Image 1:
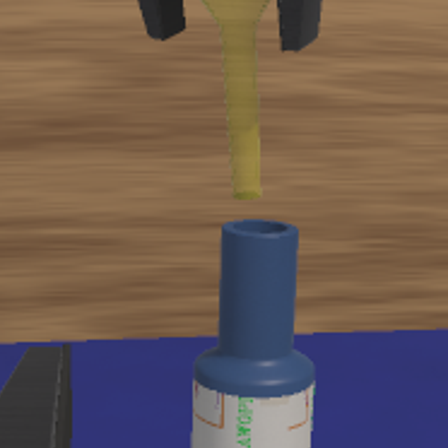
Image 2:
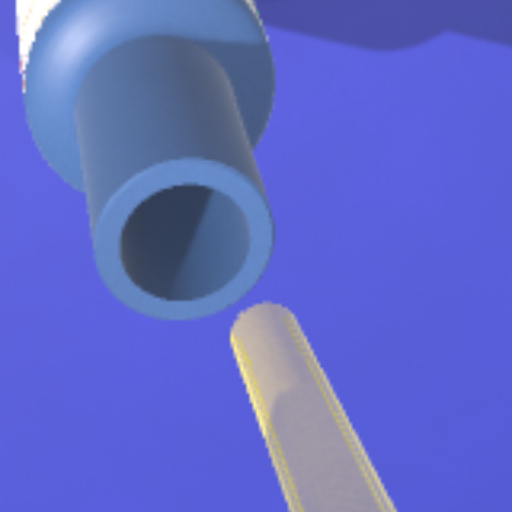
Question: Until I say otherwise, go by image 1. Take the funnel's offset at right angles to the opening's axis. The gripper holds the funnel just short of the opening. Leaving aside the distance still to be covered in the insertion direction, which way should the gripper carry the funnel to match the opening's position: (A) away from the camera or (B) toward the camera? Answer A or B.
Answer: B

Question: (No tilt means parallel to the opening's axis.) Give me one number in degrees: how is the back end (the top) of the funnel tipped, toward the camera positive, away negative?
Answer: +2°

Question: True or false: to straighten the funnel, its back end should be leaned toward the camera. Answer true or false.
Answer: false

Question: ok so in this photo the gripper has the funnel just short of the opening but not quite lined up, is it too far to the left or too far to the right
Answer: too far to the left

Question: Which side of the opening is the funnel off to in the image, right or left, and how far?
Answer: Left, 3.9 mm

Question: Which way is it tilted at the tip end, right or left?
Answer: right
